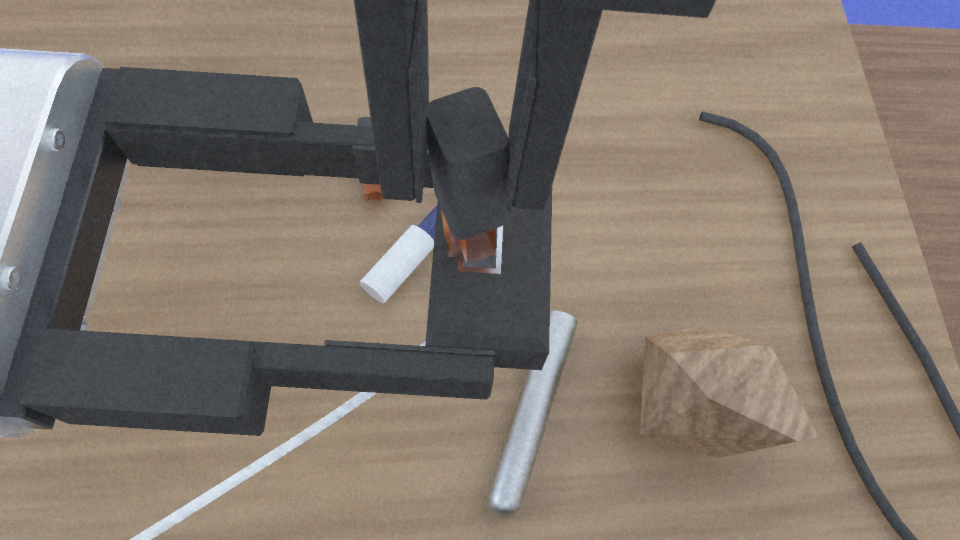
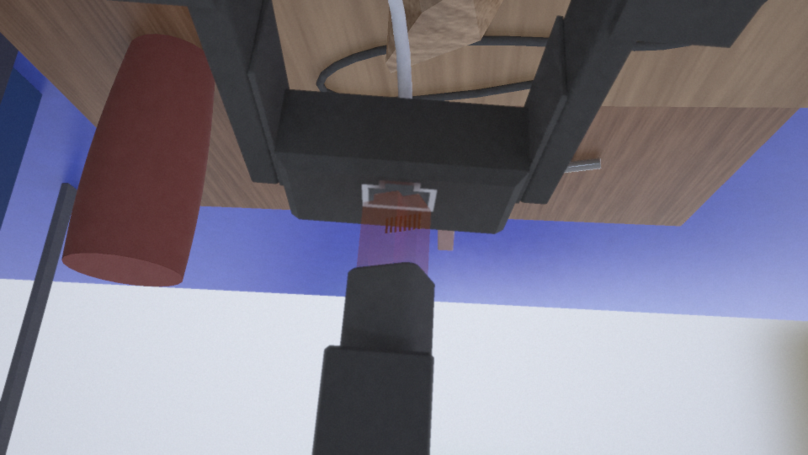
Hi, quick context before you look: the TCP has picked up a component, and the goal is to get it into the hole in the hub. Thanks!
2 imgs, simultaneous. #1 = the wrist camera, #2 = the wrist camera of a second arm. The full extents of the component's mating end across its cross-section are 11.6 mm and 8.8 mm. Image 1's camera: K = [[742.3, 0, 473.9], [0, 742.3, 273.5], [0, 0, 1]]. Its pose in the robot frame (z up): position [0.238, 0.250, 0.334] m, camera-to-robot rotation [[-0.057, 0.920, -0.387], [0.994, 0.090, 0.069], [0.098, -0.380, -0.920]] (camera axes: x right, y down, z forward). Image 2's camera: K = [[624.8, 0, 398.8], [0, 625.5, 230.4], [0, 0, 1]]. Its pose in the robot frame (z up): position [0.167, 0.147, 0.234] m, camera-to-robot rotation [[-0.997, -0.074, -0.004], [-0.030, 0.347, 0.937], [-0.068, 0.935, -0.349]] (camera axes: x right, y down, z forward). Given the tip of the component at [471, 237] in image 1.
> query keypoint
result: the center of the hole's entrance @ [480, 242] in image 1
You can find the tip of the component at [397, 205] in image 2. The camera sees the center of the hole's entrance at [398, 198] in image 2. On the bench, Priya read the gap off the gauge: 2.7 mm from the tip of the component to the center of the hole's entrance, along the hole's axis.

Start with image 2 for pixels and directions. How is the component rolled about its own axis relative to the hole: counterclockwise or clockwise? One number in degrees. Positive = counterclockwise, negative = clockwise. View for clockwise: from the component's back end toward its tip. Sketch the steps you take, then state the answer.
Across its tip, its midline runs from [370, 209] to [425, 201]
Matched to the hole, that would run from [367, 203] to [426, 207]
So it's rolled about 24° counterclockwise
=> +24
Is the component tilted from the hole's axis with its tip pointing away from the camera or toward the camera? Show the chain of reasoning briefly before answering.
If it were straight, the component would be seen about 63° from end-on
It's seen about 61° from end-on
Its back end leans 63 - 61 = 2° toward the camera, so its tip points away from the camera
=> Away
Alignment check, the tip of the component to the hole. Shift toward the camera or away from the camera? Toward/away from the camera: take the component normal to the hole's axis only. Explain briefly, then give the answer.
Image 2: tip at [397, 205], hole at [398, 198]
Image 1: tip at [471, 237], hole at [480, 242]
Let g be the gap along the axis, d the offset away from image 2's camera, and s the offset to the right in image 2
s ≈ -0.1 mm
In image 2 it looks 1.4 mm out along the axis: 0.89 g + 0.46 d = 1.4
In image 1 it looks -2.1 mm across the axis (right is positive): 1.0 d - 0.03 s = -2.1
Solving: g = 2.7 mm, d = -2.1 mm
=> Away
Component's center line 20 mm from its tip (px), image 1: [469, 192]
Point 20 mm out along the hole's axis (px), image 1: [484, 199]
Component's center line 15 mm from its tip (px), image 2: [392, 276]
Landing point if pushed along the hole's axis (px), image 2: [398, 193]
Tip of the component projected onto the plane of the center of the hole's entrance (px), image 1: [471, 242]
